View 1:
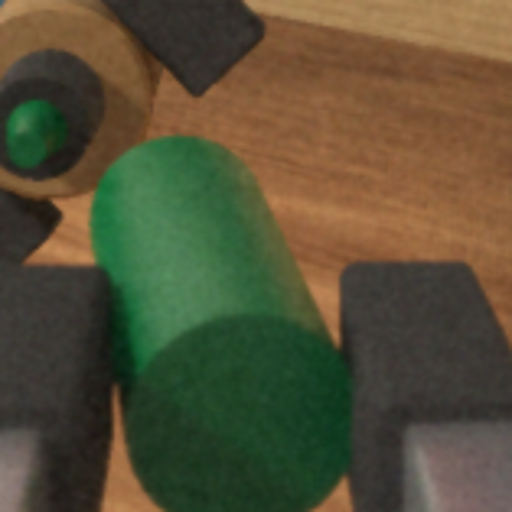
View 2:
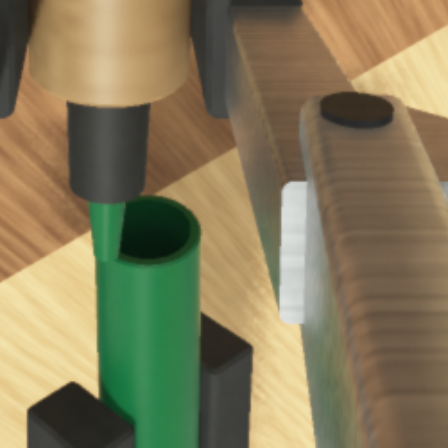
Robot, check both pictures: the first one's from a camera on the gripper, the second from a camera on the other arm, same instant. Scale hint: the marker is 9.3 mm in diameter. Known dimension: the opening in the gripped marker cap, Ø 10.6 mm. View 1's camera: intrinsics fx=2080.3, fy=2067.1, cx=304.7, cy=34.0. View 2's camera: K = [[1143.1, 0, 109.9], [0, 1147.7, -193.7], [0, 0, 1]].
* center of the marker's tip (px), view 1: (27, 149)
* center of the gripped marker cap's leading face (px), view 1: (177, 219)
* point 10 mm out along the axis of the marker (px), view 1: (13, 175)
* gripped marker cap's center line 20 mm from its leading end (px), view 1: (205, 307)
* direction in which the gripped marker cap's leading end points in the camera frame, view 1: [-0.15, -0.20, 0.97]
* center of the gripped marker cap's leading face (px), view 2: (147, 228)
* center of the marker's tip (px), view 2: (106, 254)
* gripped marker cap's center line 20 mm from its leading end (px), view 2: (148, 356)
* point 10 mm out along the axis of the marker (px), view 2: (104, 333)
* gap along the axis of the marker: 3.8 mm
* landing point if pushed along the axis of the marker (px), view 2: (148, 200)
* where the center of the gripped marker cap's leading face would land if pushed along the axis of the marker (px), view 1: (178, 208)
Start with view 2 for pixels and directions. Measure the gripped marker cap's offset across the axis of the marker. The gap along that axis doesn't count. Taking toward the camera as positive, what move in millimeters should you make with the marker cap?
11.3 mm
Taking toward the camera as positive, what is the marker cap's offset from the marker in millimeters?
-11.3 mm
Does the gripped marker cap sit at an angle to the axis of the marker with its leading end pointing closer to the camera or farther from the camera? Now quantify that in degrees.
7° closer
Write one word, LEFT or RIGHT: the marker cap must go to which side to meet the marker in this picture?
LEFT
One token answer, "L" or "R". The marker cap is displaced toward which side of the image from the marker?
R
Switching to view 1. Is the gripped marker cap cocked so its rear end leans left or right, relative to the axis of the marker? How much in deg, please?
6° right
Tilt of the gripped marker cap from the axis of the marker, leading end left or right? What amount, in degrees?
6° left
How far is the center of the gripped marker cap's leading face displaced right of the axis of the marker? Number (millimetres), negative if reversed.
11.3
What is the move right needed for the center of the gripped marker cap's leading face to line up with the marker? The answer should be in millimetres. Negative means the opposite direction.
-11.3
